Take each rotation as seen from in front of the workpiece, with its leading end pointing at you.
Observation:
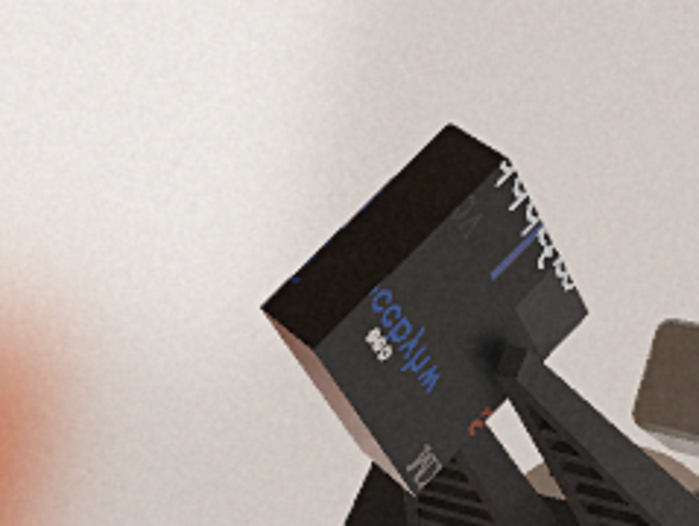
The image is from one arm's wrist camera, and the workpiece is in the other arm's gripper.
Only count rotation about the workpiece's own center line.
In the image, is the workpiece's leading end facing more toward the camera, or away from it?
Toward

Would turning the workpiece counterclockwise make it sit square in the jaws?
Yes
